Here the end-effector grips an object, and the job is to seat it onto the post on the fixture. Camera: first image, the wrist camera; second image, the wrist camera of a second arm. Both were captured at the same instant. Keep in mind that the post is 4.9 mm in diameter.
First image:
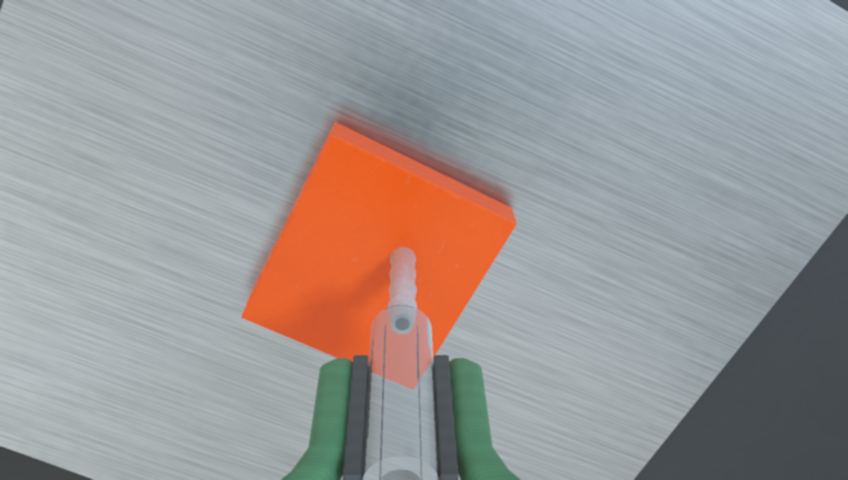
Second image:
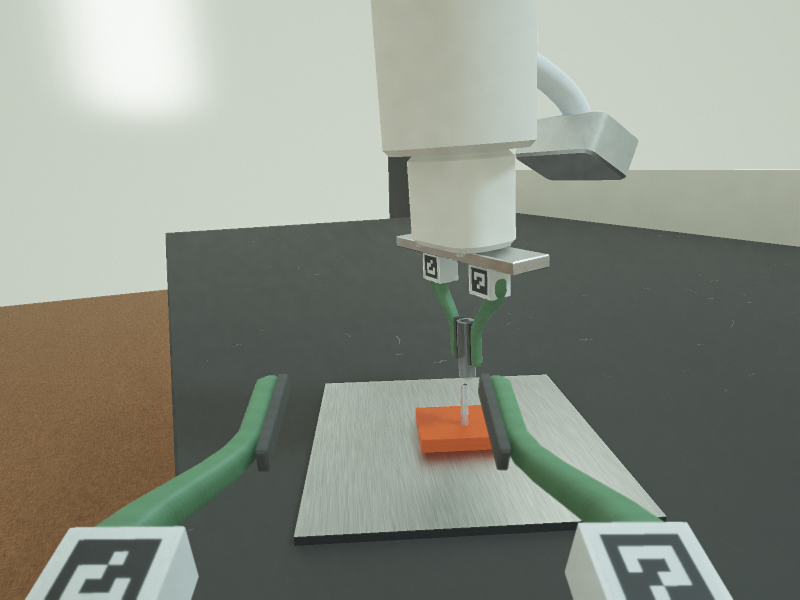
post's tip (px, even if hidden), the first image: [402, 324]
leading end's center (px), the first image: [401, 329]
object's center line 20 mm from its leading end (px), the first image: [400, 415]
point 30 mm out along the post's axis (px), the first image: [401, 444]
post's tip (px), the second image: [464, 384]
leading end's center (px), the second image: [467, 375]
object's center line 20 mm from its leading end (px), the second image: [466, 342]
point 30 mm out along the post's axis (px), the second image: [465, 333]
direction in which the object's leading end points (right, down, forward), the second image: [0.07, 0.95, 0.29]
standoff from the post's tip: 4.7 mm
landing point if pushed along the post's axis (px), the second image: [467, 383]
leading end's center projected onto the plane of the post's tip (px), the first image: [401, 314]
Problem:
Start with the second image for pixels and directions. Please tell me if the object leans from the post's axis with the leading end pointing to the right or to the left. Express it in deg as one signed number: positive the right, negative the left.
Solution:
+3
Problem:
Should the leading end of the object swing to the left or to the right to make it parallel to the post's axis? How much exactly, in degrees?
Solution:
3° left
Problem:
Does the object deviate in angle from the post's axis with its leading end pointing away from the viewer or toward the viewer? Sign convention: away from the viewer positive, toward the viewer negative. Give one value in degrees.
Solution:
+2
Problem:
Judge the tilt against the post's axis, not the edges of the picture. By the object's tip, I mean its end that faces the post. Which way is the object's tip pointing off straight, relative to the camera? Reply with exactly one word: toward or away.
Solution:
away
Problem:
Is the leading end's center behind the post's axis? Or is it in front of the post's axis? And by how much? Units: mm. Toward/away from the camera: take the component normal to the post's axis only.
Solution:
1.3 mm behind
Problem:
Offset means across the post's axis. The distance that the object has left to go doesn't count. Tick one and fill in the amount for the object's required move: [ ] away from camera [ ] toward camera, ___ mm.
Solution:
Toward camera, 1.3 mm
